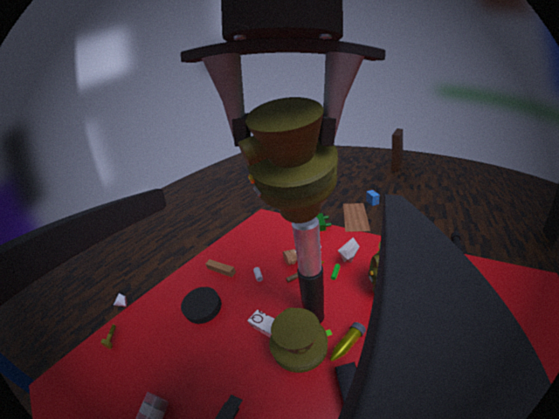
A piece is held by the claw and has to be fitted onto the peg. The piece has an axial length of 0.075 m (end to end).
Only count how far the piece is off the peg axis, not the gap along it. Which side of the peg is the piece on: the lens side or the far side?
the far side

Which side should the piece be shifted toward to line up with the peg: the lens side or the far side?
the lens side

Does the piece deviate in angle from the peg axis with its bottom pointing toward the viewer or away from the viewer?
away

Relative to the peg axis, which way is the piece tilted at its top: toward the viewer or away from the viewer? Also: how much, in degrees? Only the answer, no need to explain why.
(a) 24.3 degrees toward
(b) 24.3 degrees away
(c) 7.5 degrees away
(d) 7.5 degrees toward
a
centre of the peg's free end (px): (305, 220)
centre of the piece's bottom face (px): (299, 205)
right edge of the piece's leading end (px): (321, 202)
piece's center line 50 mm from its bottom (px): (290, 151)
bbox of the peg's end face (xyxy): [293, 214, 316, 226]
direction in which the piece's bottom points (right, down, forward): [0.18, 0.60, 0.78]
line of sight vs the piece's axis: 38.2 degrees
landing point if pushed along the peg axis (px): (301, 219)
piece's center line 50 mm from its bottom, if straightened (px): (290, 138)
